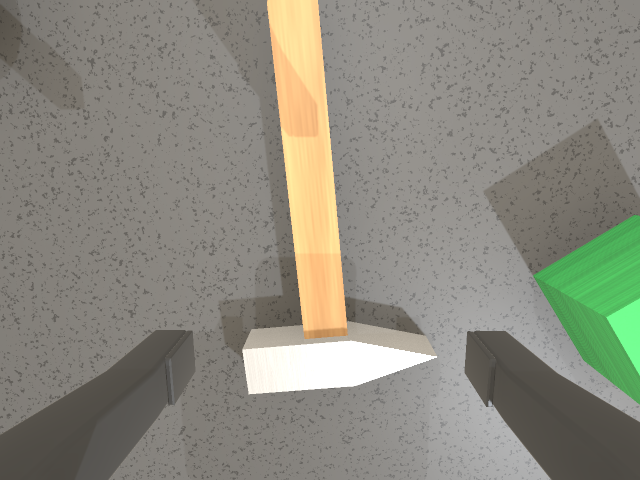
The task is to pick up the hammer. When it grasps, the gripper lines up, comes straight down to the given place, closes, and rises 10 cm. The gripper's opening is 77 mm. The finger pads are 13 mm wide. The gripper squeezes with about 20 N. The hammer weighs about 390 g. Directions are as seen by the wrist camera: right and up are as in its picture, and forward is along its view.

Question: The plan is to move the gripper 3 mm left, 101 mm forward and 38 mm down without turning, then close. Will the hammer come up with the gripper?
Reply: No.

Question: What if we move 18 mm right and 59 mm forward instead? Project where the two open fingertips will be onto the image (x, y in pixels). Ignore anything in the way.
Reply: (277, 313) and (457, 313)

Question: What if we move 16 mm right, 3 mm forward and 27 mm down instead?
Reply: (253, 438) and (517, 440)

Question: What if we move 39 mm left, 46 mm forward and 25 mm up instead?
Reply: (133, 256) and (325, 256)
